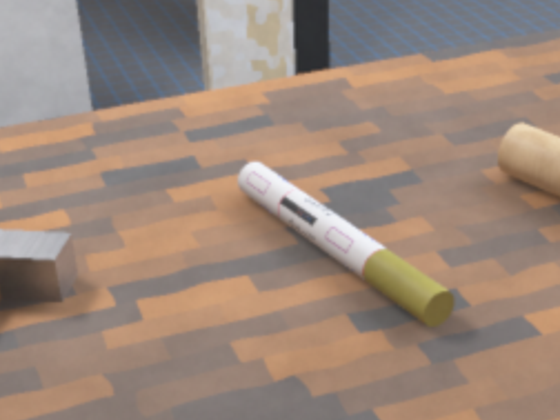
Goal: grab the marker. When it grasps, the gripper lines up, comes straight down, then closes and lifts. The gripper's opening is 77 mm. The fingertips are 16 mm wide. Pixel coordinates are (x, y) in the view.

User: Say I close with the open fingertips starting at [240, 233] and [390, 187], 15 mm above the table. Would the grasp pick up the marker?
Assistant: No.
